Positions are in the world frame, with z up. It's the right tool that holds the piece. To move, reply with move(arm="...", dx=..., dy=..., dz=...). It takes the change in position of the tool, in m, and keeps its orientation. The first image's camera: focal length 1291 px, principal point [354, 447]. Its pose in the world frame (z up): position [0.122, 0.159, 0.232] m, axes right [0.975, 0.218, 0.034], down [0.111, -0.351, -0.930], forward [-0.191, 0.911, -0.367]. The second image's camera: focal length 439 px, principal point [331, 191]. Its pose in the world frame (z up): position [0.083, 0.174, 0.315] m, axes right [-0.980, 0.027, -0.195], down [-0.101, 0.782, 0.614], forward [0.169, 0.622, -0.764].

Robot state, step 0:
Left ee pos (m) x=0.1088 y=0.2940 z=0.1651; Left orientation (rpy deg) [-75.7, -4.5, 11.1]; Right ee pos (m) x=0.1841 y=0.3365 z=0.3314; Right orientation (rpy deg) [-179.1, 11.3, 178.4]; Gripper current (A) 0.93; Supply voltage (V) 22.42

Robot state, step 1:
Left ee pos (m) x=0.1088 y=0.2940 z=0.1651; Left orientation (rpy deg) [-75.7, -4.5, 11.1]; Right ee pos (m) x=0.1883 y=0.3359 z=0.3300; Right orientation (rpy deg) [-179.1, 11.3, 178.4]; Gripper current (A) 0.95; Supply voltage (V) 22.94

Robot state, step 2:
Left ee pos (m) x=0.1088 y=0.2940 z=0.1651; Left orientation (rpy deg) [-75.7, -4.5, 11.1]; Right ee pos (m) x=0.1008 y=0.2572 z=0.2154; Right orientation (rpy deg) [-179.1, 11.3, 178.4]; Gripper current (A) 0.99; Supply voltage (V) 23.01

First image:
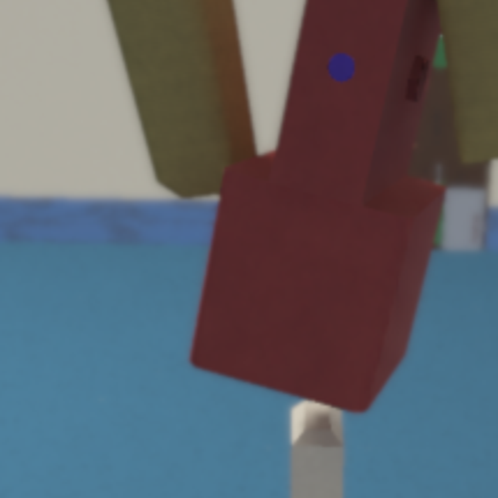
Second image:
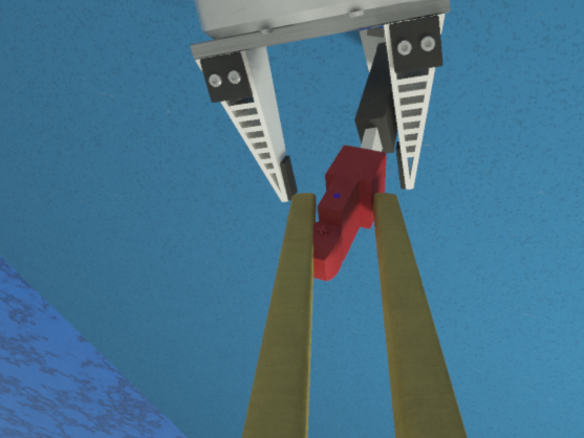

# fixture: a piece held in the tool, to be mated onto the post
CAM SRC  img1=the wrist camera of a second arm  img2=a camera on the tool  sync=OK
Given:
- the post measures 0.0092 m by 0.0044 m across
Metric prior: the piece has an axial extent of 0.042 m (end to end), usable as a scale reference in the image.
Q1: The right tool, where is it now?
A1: x=0.1008 y=0.2572 z=0.2154
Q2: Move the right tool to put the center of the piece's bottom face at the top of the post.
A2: move(arm="right", dx=0.0002, dy=0.0044, dz=-0.0063)
